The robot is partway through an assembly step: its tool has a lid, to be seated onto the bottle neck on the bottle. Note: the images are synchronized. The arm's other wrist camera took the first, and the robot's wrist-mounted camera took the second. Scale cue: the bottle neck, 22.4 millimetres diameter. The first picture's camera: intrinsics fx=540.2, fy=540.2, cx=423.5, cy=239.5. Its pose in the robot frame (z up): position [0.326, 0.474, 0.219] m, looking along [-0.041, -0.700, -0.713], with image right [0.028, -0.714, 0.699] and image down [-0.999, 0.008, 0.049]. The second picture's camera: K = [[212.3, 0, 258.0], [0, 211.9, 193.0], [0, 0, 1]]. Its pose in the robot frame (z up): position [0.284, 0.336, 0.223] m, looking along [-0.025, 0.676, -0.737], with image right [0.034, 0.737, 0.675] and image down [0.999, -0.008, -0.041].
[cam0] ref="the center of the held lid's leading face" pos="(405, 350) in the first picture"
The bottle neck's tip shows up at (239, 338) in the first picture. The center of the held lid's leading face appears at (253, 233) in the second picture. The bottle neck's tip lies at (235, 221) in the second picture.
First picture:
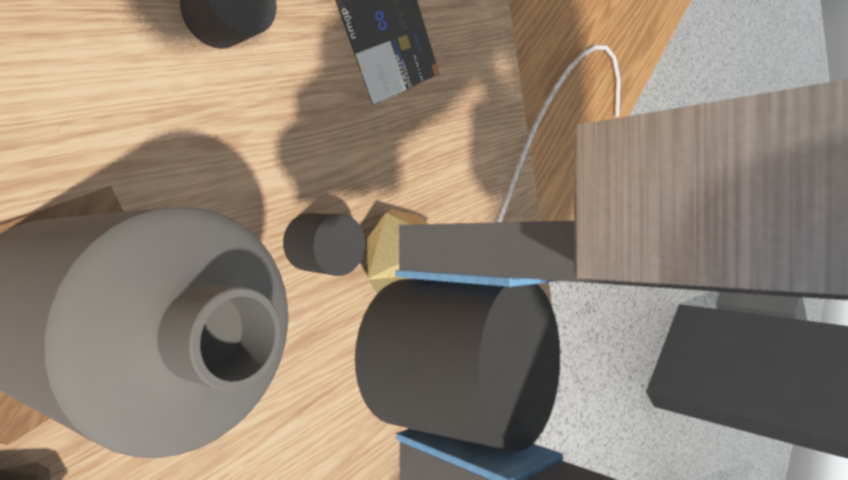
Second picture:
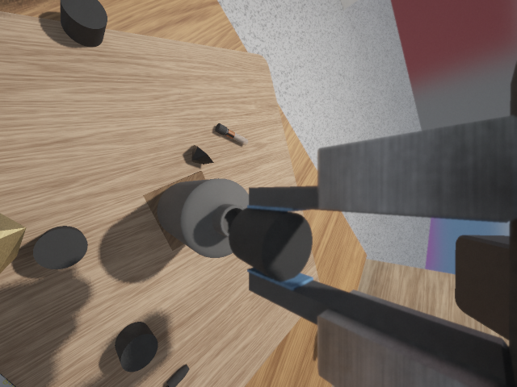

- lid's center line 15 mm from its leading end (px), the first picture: (470, 357)
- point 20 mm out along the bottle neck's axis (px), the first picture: (298, 349)
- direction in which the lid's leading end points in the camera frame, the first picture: [-0.78, 0.05, 0.62]
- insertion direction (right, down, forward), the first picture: [-0.78, 0.01, 0.62]
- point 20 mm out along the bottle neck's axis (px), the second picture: (252, 226)
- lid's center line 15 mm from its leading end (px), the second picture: (272, 240)
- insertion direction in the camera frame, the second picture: [-0.58, -0.02, 0.82]
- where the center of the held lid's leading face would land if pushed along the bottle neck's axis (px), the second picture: (220, 223)
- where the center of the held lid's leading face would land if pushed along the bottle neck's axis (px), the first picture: (282, 331)
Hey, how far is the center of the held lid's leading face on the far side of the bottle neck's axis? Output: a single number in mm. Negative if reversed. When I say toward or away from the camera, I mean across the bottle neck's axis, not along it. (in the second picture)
-10.8
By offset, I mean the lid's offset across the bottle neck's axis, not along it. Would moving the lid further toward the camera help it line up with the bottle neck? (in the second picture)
No
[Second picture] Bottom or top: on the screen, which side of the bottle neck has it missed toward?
bottom
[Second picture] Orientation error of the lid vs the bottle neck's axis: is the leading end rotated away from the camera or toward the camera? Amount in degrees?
1° toward
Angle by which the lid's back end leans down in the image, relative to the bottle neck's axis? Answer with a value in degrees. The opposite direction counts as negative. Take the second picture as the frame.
2
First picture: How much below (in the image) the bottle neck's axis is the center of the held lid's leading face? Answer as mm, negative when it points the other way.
-3.2
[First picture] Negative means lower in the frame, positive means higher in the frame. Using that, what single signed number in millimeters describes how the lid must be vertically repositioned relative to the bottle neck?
-3.2 mm
